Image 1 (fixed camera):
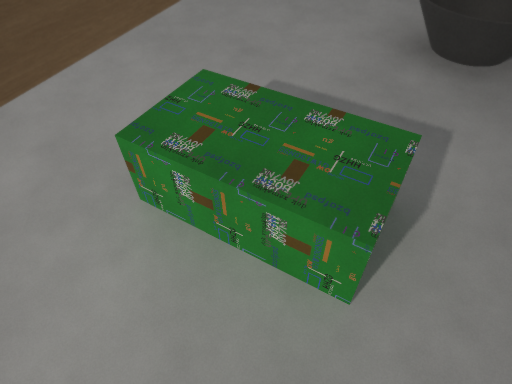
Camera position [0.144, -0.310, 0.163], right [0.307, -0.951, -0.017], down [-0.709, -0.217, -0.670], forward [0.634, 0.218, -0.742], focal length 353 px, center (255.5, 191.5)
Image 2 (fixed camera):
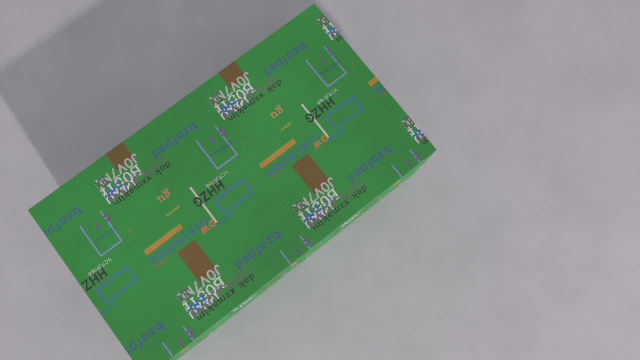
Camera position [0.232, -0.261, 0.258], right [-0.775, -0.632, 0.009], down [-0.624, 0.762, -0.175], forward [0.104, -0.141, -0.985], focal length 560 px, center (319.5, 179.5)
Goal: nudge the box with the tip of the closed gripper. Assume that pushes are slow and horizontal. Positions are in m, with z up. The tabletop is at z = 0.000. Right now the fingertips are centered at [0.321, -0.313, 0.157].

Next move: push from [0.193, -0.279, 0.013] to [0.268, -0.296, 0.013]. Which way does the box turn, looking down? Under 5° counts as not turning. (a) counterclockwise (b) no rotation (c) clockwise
a
